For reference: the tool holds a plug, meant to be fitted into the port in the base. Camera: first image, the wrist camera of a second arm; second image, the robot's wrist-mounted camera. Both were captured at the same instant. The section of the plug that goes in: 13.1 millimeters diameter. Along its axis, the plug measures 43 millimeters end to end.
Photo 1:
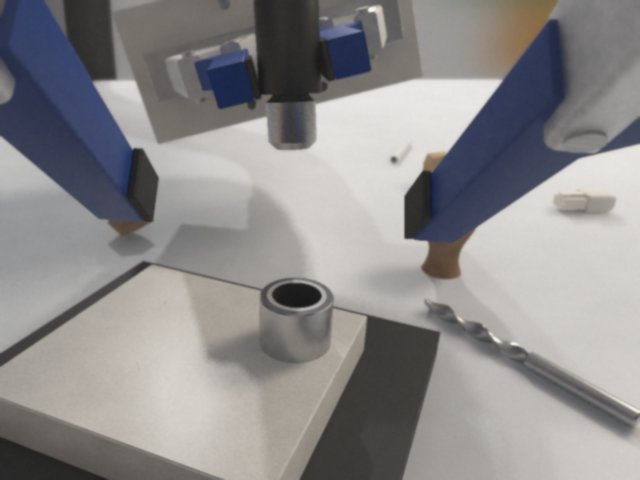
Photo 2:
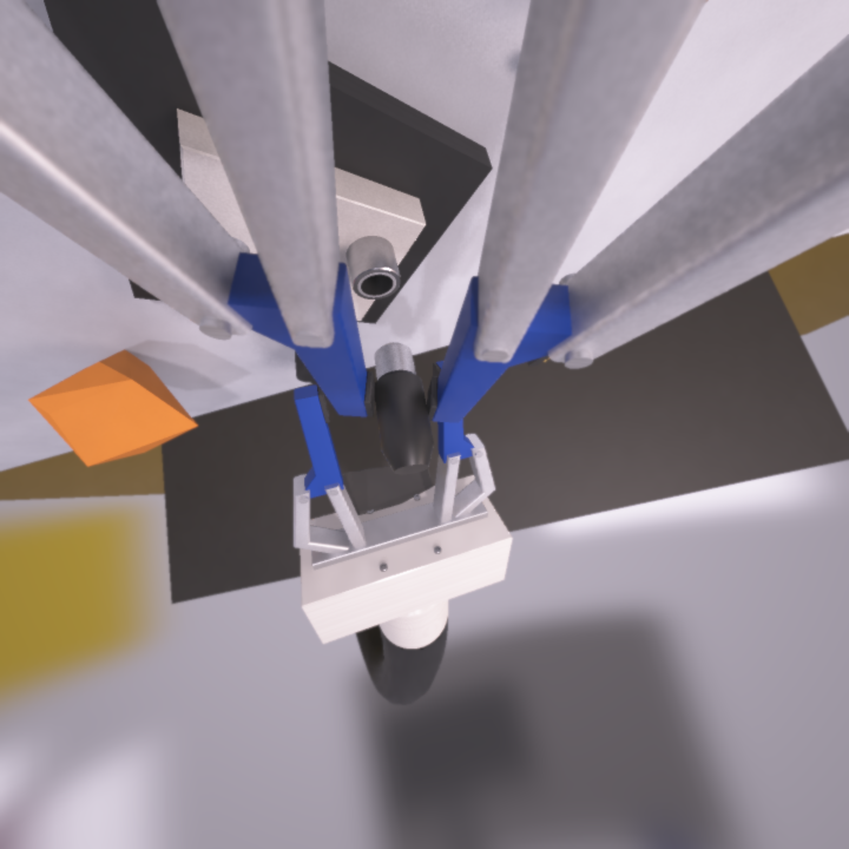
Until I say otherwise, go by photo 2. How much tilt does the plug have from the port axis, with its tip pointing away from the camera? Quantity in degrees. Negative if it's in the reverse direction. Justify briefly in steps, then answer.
If it were straight, the plug would be seen about 65° from end-on
It's seen about 56° from end-on
Its rear end leans 65 - 56 = 9° toward the camera, so its tip points away from the camera
Answer: 9

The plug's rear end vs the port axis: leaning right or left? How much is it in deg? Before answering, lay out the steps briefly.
Tip at (392, 350)
30 mm back along its center line: (405, 429)
If it were straight, that would be at (410, 433)
The difference has a component of 4.7 px left
At about 3.11 px/mm, that's 4.7 / 3.11 = 1.5 mm
Its rear end leans asin(1.5 / 30) = 3° that way, so its tip points right
Answer: Left, 3°

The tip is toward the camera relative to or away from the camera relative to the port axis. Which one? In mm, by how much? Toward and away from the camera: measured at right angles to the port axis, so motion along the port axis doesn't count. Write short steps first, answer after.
Photo 2: tip at (392, 350), port at (377, 285)
Photo 1: tip at (293, 148), port at (296, 294)
Let g be the gap along the axis, d the offset away from photo 2's camera, and s the offset to the right in photo 2
s ≈ 0.3 mm
In photo 2 it looks 21.2 mm out along the axis: 0.82 g + 0.58 d = 21.2
In photo 1 it looks 38.8 mm out along the axis: 0.86 g - 0.5 d + 0.1 s = 38.8
Solving: g = 36.4 mm, d = -14.9 mm
Answer: Toward, 14.9 mm
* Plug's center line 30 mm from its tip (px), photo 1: (287, 27)
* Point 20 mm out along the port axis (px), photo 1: (299, 227)
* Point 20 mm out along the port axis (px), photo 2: (386, 328)
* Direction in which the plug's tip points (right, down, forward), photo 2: [-0.17, -0.92, 0.36]
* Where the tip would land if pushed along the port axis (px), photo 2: (372, 260)
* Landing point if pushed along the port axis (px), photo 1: (289, 269)

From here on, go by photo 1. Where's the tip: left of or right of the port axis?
Left

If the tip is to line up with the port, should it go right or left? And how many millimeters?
Right, 2.4 mm
